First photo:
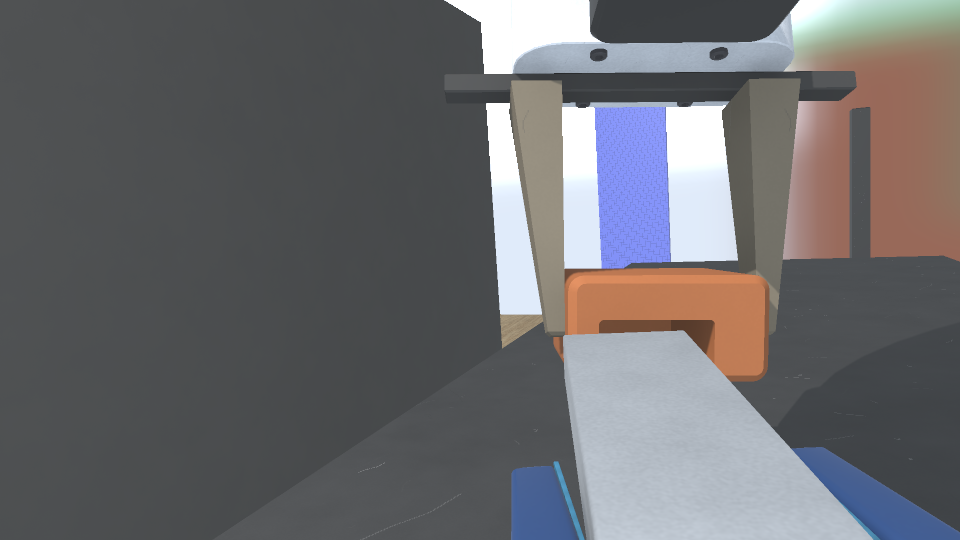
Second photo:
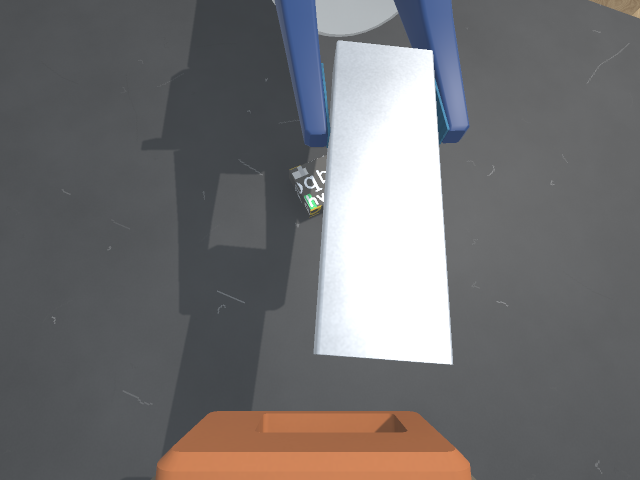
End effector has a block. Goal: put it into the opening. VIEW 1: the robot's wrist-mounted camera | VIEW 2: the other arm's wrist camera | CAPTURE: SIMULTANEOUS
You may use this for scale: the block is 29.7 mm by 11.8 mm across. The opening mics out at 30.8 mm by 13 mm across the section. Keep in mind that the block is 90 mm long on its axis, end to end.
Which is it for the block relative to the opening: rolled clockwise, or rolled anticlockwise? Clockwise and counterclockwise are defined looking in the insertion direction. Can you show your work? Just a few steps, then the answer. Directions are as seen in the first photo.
Across its leading end, its midline runs from (563, 358) to (685, 353)
Matched to the opening, that would run from (563, 354) to (685, 356)
So it's rolled about 3° anticlockwise
Answer: anticlockwise

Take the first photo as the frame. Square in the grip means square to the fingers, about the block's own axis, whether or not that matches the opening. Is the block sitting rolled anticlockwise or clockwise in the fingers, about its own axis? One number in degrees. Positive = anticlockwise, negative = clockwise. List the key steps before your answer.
Across its leading end, its midline runs from (563, 358) to (685, 353)
Square in the fingers, that would run from (563, 357) to (685, 354)
So it's rolled about 1° anticlockwise
Answer: 1

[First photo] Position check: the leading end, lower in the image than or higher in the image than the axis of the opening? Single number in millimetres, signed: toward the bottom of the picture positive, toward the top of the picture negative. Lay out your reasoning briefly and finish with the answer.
Leading end at (624, 355), opening at (656, 344)
Gap along the axis ≈ 12.9 mm
Pushed straight in, it lands at (613, 346)
Its miss has a component of 2.9 px toward the bottom of the picture
Scale that way ≈ 3.7 px/mm
Offset = 2.9 / 3.7 = 0.8 mm
Answer: 0.8

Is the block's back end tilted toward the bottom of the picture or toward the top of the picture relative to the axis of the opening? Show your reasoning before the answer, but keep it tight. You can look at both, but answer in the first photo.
Leading end at (624, 355)
50 mm back along its center line: (665, 444)
If it were straight, that would be at (688, 412)
The difference has a component of 33.3 px toward the bottom of the picture
At about 5.88 px/mm, that's 33.3 / 5.88 = 5.7 mm
Its back end leans asin(5.7 / 50) = 7° that way, so its leading end points toward the top of the picture
Answer: down

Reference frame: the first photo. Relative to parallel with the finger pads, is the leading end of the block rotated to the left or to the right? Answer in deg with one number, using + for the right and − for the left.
8
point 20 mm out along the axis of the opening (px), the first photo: (679, 358)
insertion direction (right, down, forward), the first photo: [0.02, -0.06, 1.00]
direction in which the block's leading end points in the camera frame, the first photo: [0.09, -0.17, 0.98]
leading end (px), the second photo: (379, 359)
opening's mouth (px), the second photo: (329, 422)
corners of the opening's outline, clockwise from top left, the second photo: (263, 413), (393, 413), (409, 432), (254, 432)
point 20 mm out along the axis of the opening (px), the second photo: (328, 327)
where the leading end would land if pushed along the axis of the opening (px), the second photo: (381, 421)

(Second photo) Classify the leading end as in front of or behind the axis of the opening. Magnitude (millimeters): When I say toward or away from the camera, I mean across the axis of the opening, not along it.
2.1 mm behind

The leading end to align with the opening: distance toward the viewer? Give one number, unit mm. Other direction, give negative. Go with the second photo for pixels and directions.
2.1
